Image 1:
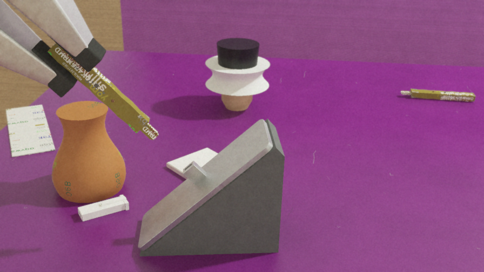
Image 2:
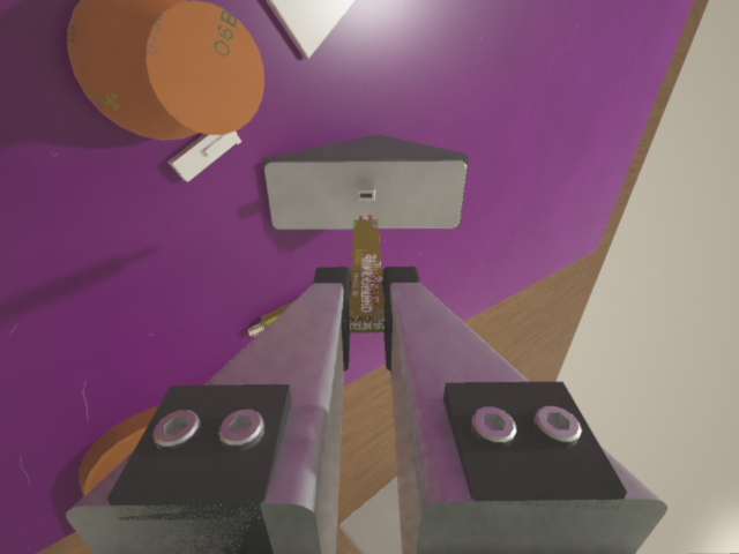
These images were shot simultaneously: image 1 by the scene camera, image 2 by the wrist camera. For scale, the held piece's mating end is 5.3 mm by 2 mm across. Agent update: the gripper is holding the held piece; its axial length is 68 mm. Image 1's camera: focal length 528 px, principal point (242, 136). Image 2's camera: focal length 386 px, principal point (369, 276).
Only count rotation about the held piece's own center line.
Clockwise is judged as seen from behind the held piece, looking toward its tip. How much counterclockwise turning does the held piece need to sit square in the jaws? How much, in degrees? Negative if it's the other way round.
0
